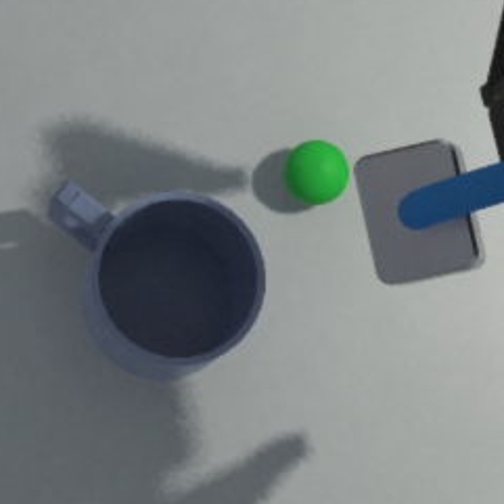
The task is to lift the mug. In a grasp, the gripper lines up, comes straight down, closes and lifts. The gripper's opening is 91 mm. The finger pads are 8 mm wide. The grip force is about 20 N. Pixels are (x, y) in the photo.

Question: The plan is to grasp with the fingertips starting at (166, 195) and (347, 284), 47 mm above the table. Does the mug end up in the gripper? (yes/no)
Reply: no
